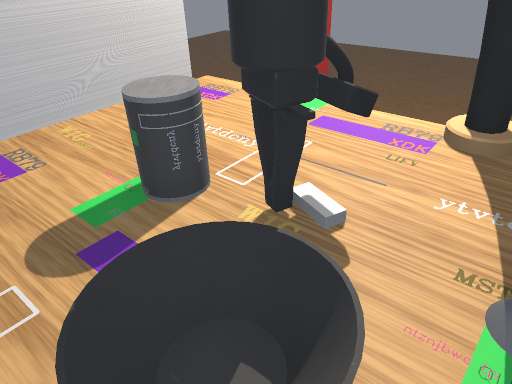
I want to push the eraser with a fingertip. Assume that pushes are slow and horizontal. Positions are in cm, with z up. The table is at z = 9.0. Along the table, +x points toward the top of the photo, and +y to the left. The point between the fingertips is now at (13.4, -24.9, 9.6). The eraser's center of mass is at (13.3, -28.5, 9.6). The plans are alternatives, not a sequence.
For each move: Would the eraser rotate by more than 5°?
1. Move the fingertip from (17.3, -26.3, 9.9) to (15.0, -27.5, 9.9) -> No
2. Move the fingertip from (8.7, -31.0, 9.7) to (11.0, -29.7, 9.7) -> No
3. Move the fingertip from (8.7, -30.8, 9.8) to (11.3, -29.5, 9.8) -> No
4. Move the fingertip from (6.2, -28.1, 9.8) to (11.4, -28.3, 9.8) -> Yes
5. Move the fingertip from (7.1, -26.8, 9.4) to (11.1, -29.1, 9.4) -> Yes
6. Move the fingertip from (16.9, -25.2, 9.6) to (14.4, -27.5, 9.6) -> No
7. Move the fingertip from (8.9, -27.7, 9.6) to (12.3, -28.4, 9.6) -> Yes
